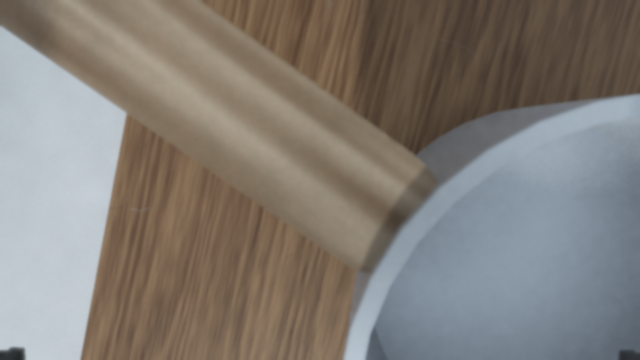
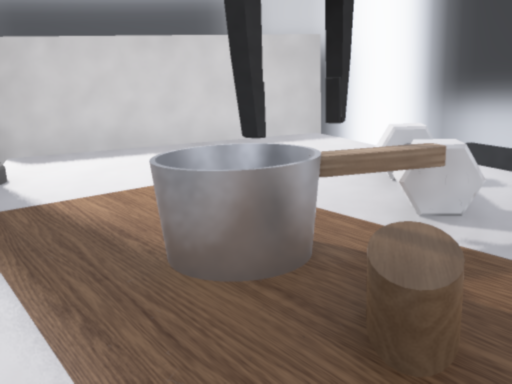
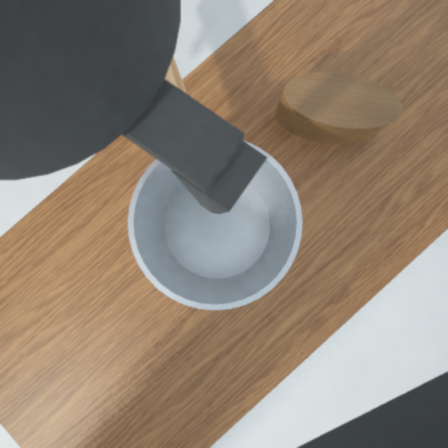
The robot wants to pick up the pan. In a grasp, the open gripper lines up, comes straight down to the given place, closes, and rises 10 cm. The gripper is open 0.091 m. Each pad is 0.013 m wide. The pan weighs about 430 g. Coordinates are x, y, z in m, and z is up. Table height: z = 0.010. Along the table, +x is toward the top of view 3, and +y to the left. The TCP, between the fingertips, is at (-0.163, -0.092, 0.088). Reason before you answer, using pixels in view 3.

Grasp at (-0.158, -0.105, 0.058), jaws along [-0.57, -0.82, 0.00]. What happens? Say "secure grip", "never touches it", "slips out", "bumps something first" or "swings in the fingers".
Open fingertips: (121, 121) and (227, 194)
Their height above the table: 0.048 m
Way in: clear.
The fingers overlap it by 0.019 m from their tips.
Width at the pads: 0.010 m
Once gripped, the pads press on it about 15° from head-on.
Weight: about 430 g
Center of mass: (213, 216), 0.047 m horizontally from the middle of where it's gripped
That's more twist than the pads can resist.
Answer: swings in the fingers
